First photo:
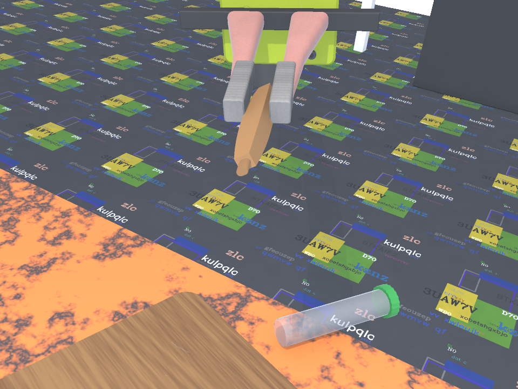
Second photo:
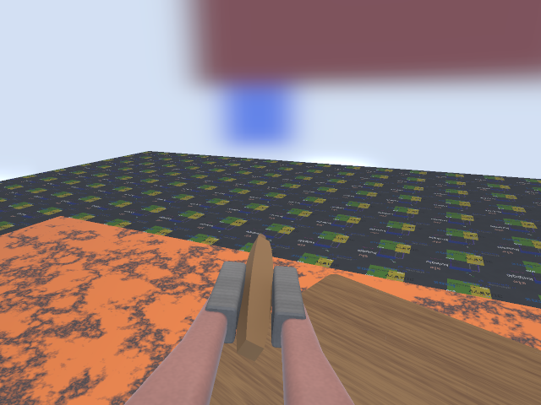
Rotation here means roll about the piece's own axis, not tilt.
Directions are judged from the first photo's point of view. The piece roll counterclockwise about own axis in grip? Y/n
Yes
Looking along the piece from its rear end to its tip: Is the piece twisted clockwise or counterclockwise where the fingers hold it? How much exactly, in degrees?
Clockwise, 25°
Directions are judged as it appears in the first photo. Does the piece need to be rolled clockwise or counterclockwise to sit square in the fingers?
Clockwise
